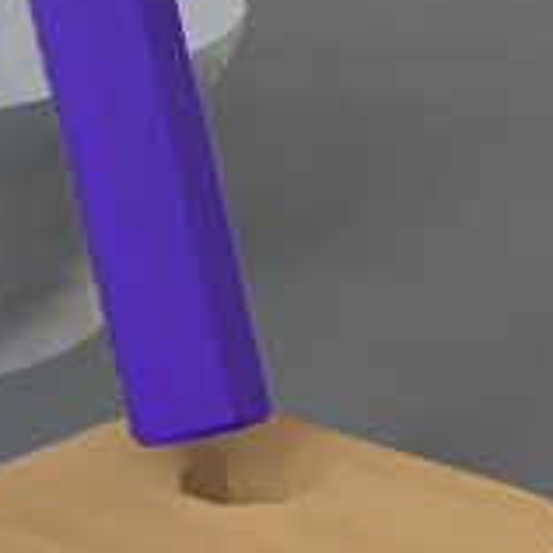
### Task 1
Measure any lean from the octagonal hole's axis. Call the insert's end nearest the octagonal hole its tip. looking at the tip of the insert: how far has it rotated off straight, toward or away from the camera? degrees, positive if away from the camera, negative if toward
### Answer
-19°
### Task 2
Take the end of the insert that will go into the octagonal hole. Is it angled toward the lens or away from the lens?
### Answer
Toward the lens
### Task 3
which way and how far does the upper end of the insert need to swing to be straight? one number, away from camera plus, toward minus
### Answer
-19°
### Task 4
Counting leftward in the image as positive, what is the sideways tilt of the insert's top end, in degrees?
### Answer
8°
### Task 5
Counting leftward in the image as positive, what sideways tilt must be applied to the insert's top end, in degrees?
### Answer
-8°
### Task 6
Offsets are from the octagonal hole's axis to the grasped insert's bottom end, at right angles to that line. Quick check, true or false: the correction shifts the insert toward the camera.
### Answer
True
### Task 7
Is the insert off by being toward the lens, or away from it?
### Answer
Away from the lens, 2.9 mm.
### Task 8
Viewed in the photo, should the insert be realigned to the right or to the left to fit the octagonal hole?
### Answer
Right
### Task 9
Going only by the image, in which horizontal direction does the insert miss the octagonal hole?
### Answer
Leftward
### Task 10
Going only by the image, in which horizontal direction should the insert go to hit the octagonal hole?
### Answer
Rightward
